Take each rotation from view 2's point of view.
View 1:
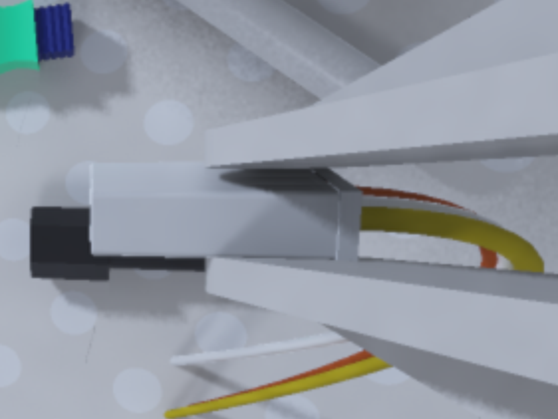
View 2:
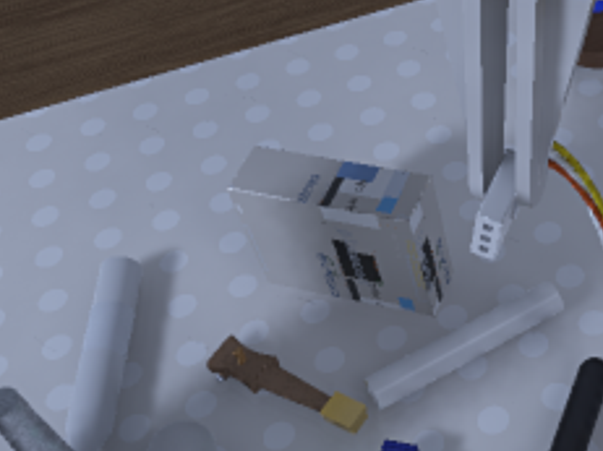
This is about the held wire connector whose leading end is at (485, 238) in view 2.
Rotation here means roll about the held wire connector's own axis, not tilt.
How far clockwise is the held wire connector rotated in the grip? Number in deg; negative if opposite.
13
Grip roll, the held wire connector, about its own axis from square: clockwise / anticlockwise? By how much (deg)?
Clockwise, 13 degrees
